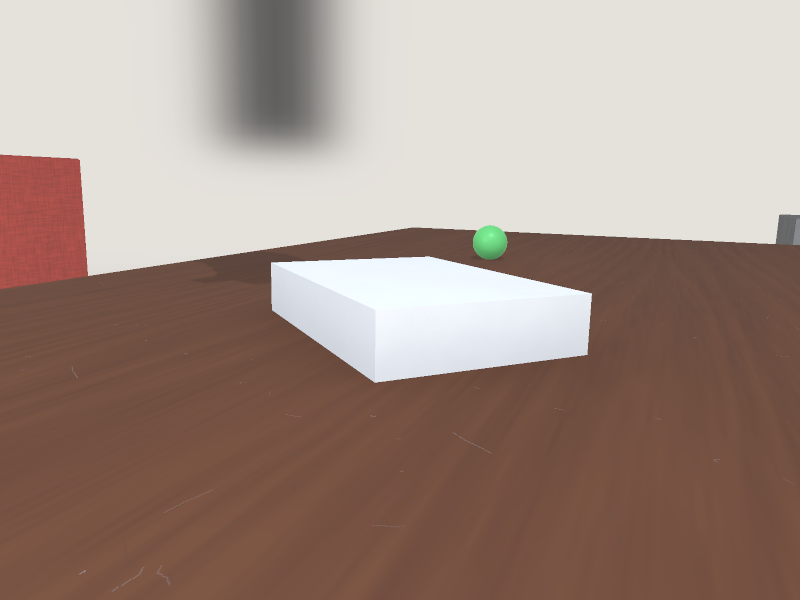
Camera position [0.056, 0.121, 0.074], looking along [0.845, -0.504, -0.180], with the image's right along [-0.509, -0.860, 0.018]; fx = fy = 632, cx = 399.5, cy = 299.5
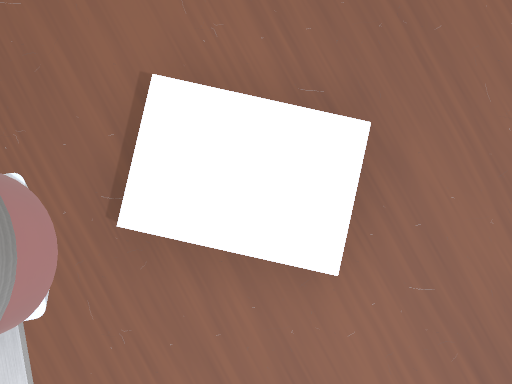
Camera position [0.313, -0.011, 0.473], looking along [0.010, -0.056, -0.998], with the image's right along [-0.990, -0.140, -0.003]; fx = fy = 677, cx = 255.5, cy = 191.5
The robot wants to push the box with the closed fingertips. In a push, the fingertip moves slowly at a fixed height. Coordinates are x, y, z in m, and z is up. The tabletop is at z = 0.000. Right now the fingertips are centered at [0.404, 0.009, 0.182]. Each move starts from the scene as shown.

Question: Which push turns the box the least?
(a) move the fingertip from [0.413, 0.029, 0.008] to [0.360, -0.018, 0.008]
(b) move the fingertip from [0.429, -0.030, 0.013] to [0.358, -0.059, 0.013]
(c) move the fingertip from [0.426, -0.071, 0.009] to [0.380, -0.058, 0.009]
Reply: (c)

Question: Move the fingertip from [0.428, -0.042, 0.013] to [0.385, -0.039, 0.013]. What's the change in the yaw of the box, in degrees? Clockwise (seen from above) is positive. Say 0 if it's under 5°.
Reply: 0
